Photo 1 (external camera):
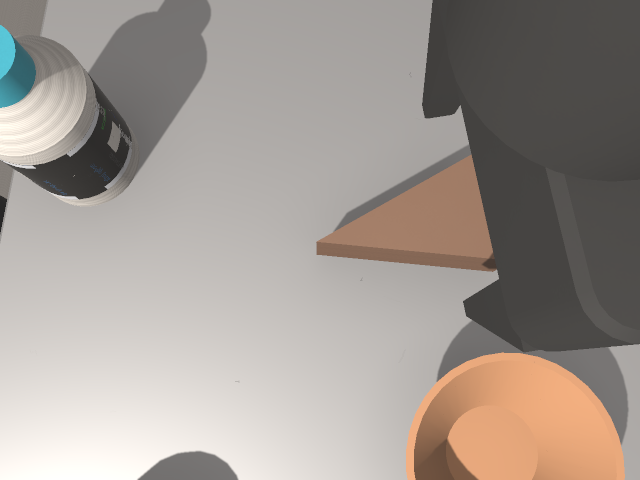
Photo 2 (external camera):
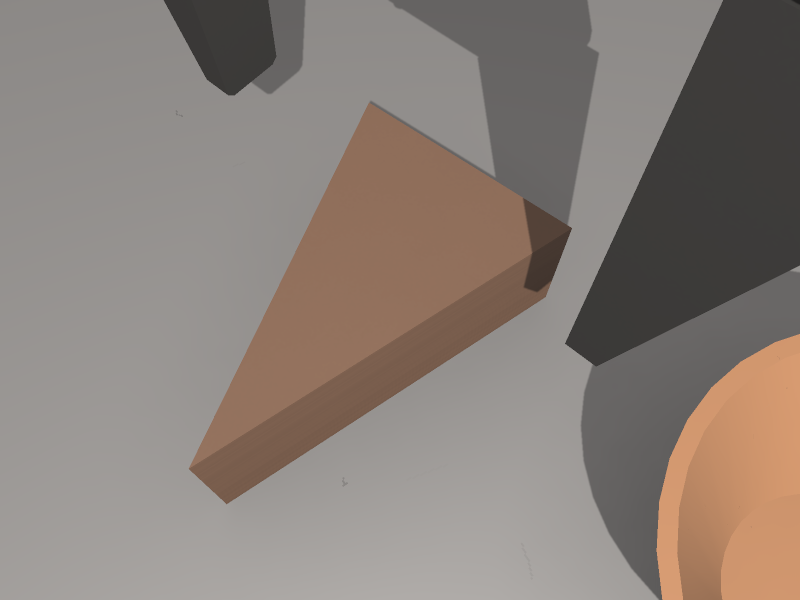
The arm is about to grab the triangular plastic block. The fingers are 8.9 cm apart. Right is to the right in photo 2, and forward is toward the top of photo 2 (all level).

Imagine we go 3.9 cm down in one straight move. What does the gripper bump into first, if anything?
Nothing
